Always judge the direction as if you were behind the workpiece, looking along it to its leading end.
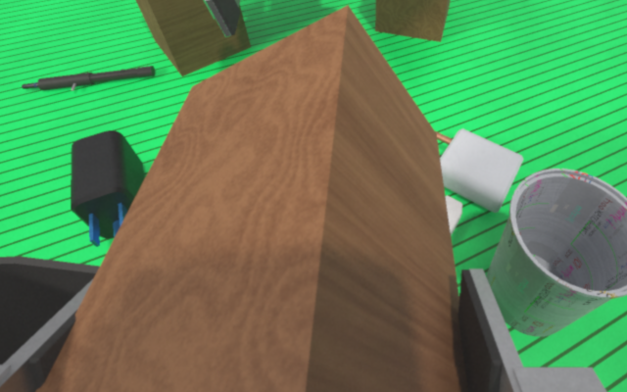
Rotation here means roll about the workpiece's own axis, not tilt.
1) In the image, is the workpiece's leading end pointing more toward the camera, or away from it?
Away
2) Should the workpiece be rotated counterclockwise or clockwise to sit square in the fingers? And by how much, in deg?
Clockwise, 30 deg
